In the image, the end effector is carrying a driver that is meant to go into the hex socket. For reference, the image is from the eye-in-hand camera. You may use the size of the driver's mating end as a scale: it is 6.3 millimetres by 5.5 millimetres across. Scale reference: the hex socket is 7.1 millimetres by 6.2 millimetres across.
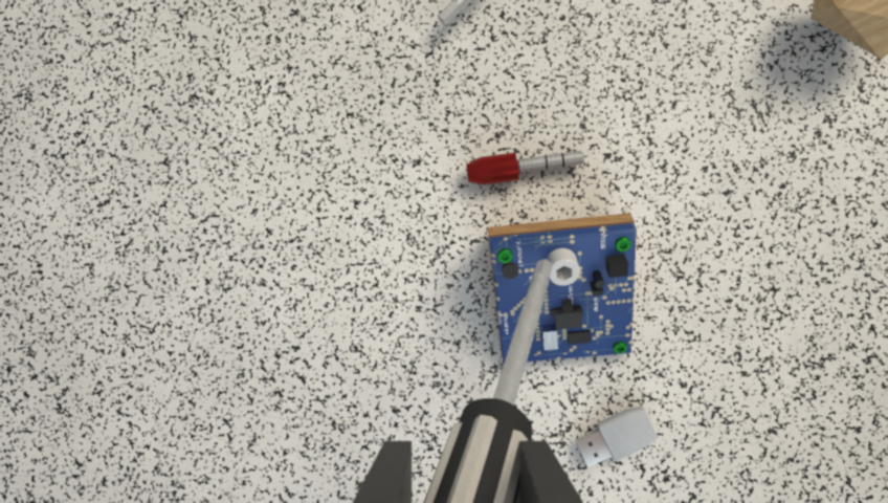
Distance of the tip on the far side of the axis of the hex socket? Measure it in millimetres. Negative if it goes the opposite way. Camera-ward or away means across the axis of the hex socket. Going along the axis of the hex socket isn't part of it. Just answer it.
-7.2
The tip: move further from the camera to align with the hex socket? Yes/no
Yes
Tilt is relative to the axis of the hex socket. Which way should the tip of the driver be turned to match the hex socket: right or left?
Left
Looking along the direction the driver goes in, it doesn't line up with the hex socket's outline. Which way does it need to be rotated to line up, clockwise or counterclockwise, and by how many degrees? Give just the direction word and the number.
counterclockwise 7
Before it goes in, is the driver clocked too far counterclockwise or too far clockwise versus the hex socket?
clockwise
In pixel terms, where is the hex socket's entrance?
[564, 273]
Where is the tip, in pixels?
[544, 265]
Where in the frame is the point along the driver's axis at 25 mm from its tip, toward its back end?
[532, 305]
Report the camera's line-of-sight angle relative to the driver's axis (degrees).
35
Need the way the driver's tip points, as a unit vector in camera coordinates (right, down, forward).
[0.28, -0.53, 0.80]
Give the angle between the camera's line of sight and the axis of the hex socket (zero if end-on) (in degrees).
35
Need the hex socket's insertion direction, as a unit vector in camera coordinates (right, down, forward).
[0.01, -0.53, 0.85]
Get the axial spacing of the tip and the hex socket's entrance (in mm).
2.3
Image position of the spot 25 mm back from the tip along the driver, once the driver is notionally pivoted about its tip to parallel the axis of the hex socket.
[553, 304]
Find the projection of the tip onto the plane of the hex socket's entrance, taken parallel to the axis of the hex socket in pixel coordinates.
[544, 261]
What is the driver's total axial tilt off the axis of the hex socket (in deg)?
16
